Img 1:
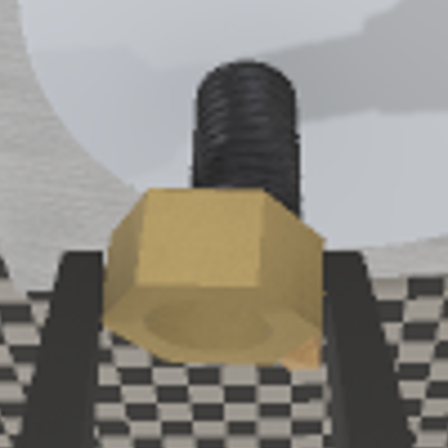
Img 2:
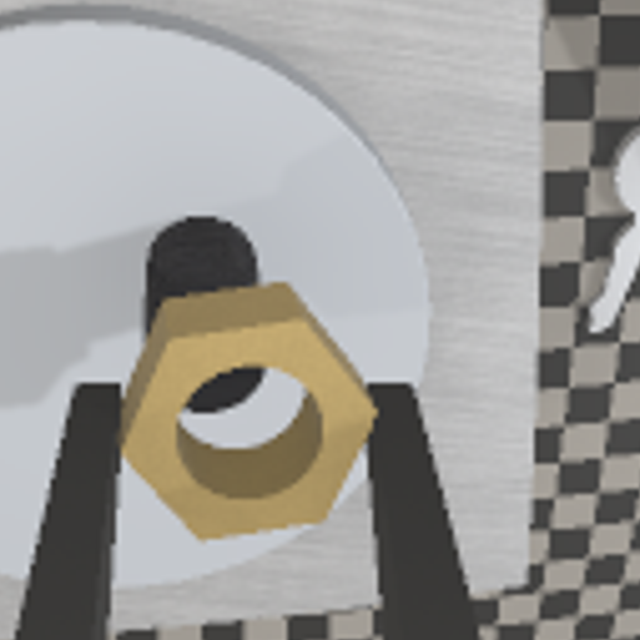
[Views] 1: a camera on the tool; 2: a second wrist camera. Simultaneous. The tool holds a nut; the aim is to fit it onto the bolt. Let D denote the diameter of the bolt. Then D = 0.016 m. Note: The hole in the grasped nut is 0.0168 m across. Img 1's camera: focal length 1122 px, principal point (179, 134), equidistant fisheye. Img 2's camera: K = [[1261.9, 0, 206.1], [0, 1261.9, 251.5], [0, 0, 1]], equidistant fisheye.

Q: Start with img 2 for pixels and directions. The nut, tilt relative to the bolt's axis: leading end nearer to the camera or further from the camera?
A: further
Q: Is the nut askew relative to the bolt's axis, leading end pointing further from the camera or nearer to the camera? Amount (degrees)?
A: further, 13°
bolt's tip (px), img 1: (245, 221)
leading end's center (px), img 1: (216, 235)
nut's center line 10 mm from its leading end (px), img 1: (210, 302)
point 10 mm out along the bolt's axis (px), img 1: (245, 278)
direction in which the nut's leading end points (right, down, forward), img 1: [0.10, -0.84, 0.54]
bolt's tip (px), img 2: (205, 366)
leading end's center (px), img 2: (238, 387)
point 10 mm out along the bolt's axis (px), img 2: (207, 414)
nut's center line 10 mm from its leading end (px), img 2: (246, 421)
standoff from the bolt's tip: 3.4 mm
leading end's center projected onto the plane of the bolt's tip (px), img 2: (236, 371)
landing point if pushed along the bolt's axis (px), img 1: (217, 216)
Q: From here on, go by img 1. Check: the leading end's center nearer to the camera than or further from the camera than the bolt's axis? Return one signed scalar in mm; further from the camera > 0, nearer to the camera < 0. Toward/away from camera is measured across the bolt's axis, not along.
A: -0.9
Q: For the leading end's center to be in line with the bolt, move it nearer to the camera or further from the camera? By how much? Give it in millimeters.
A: further, 0.9 mm
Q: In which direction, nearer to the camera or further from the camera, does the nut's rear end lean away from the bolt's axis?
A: further
